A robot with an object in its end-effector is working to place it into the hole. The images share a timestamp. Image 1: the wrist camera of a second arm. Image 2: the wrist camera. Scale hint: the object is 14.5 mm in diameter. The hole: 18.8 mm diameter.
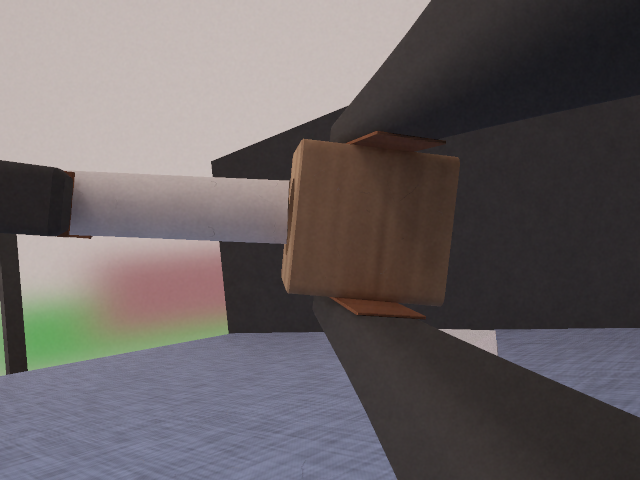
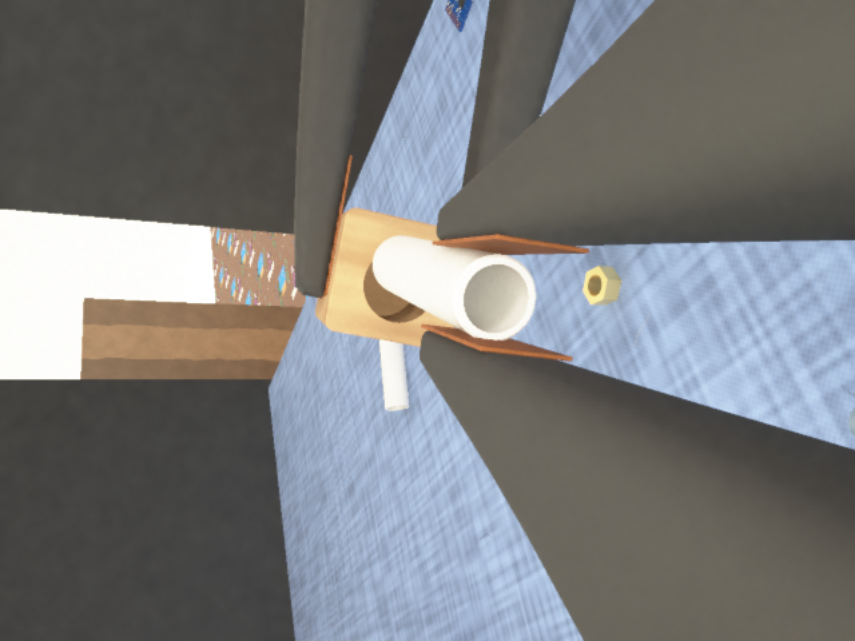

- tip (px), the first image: [288, 212]
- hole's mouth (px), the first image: [289, 216]
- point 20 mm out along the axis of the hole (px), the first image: [205, 208]
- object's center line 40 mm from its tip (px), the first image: [111, 204]
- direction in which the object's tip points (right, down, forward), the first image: [1.00, 0.04, 0.04]
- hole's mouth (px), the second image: [400, 286]
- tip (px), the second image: [401, 264]
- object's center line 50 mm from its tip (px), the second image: [463, 287]
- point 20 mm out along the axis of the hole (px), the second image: [416, 288]
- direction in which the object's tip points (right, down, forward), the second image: [-0.26, -0.17, 0.95]
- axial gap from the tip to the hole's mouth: 0.001 m
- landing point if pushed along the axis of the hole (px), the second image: [400, 264]
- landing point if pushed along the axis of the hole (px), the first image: [291, 212]
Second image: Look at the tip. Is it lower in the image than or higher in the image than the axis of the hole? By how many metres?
higher, 0.005 m
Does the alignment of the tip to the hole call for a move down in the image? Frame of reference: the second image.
yes
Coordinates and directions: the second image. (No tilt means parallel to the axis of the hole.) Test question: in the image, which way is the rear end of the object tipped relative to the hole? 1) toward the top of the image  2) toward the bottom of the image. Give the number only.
2
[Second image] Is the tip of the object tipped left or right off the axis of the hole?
left
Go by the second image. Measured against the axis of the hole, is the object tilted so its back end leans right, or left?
right
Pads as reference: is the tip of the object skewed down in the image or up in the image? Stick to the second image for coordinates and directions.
up
